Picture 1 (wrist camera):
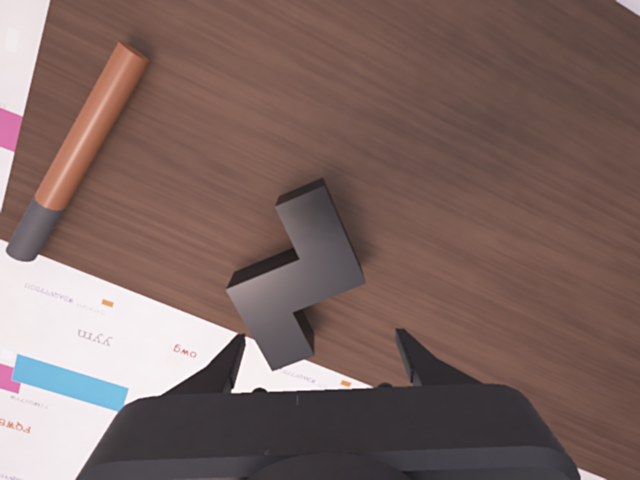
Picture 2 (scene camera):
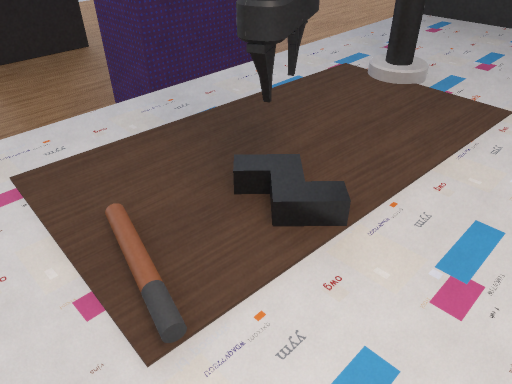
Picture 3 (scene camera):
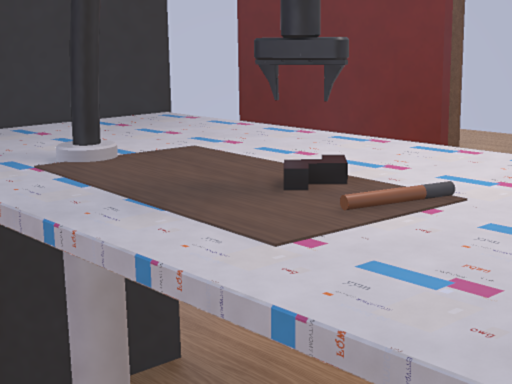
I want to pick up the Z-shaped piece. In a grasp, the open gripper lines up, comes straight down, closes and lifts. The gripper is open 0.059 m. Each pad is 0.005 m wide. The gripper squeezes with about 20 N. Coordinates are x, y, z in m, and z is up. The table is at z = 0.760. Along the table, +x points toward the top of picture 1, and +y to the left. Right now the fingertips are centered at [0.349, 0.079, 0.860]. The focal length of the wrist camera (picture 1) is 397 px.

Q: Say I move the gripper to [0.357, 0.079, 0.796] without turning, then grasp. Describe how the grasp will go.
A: The fingers miss it, and close on air.

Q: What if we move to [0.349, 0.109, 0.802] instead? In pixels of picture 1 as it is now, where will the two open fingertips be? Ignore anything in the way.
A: [206, 278] and [317, 274]

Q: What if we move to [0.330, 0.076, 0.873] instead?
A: [252, 402] and [407, 396]
